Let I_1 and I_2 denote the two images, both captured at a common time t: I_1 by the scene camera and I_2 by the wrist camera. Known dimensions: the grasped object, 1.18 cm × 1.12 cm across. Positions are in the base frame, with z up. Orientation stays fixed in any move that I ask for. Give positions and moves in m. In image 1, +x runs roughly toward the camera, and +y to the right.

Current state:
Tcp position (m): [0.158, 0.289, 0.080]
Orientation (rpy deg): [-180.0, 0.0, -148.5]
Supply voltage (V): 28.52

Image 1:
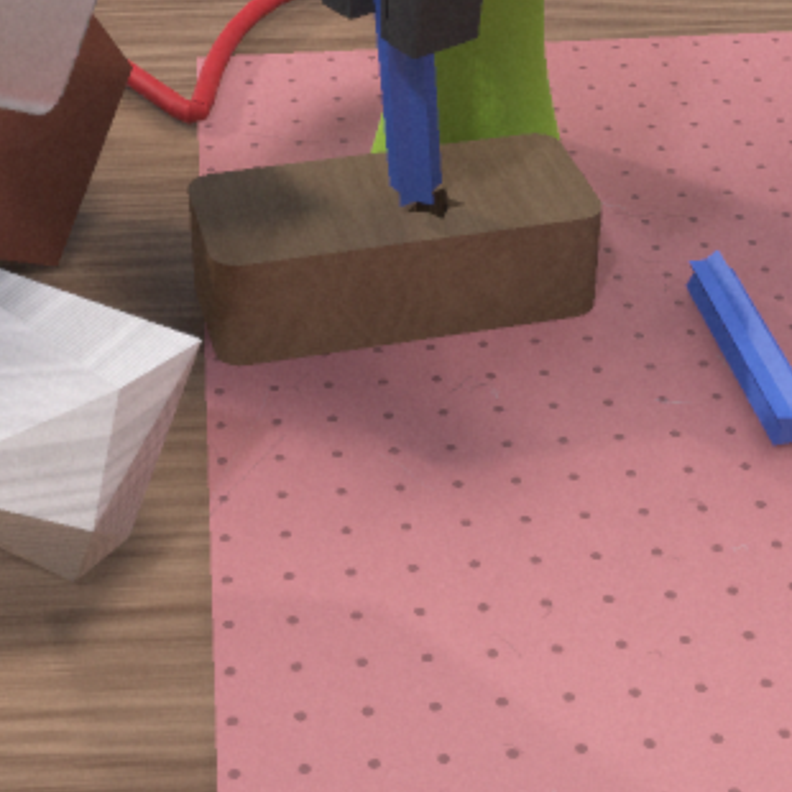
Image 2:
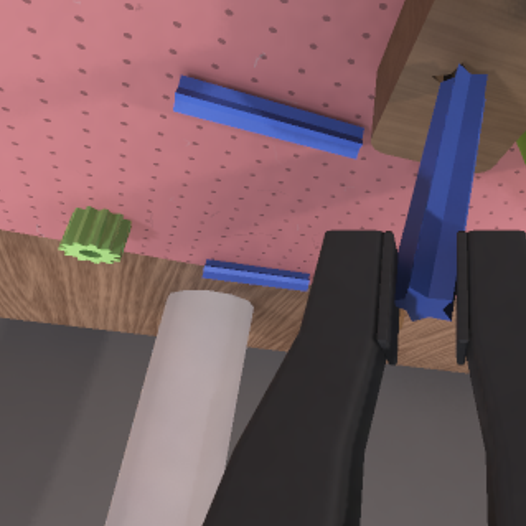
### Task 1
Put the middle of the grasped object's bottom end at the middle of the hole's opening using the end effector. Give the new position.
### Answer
[0.157, 0.293, 0.076]
